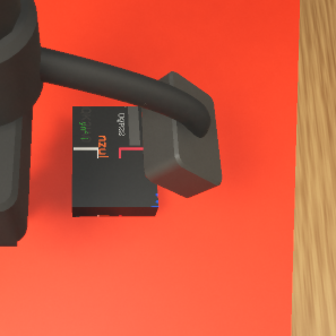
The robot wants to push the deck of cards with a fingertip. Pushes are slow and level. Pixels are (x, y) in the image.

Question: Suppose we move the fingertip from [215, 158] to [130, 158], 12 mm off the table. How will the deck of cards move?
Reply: It slides along with almost no turn.
